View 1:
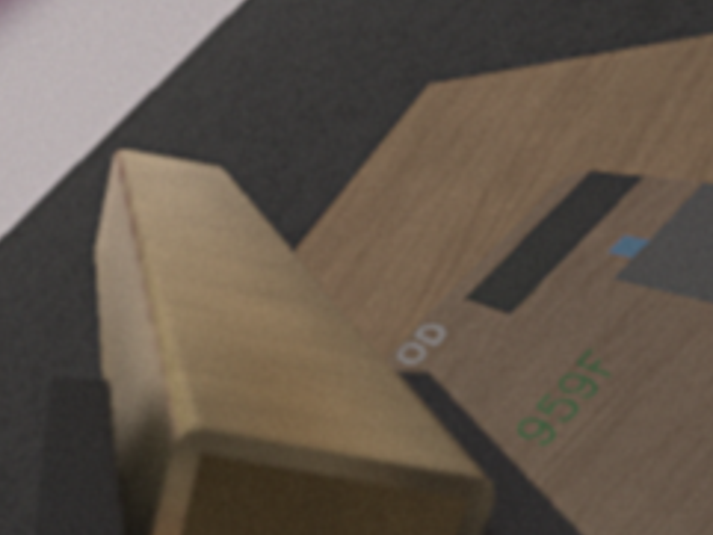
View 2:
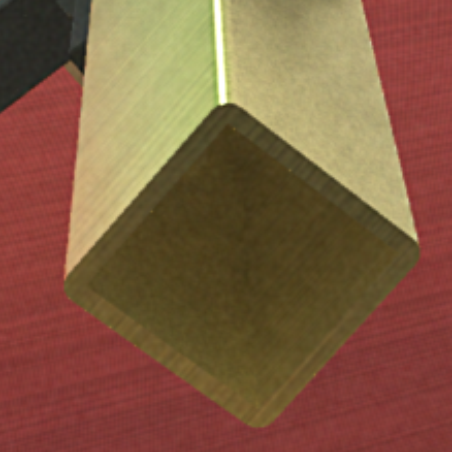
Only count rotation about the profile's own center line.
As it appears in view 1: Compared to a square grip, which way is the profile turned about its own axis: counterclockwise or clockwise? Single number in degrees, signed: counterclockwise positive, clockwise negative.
-12
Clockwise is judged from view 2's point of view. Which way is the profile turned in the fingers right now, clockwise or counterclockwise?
counterclockwise
